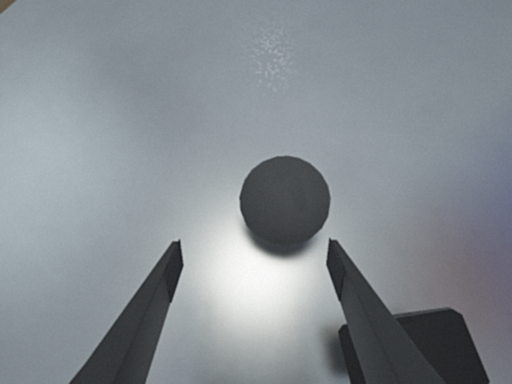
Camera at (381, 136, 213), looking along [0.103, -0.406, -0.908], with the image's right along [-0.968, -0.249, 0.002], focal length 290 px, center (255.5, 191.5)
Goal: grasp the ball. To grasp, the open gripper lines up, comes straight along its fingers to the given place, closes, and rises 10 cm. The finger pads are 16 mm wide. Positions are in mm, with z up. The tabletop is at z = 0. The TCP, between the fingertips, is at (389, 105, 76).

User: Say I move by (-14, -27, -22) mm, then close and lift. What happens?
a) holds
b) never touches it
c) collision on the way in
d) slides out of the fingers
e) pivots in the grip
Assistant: b

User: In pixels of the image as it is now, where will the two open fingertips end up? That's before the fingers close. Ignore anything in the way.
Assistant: (229, 222) and (349, 221)

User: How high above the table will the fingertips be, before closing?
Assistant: 54 mm
